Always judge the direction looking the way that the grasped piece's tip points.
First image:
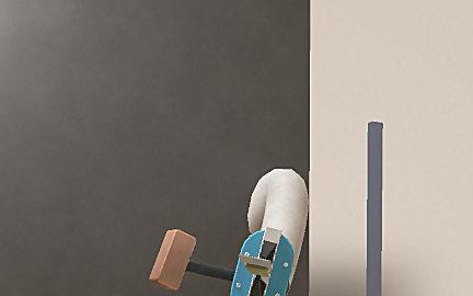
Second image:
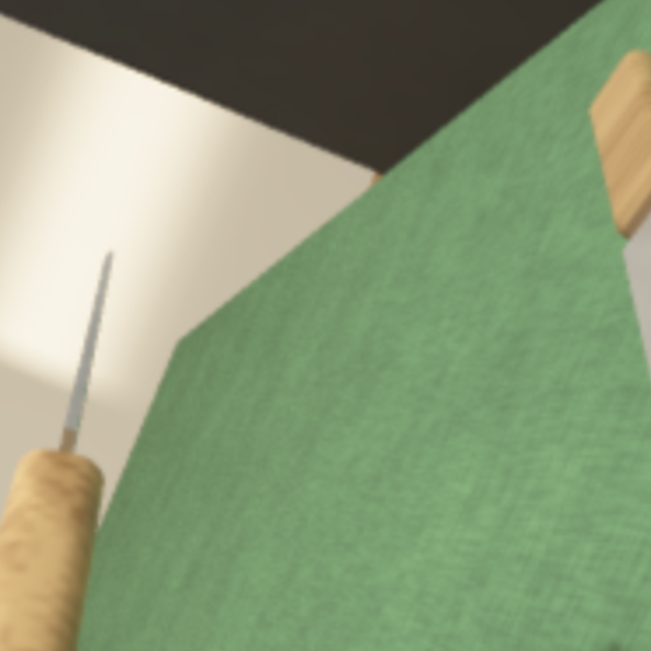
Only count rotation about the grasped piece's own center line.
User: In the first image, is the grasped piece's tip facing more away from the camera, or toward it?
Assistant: toward
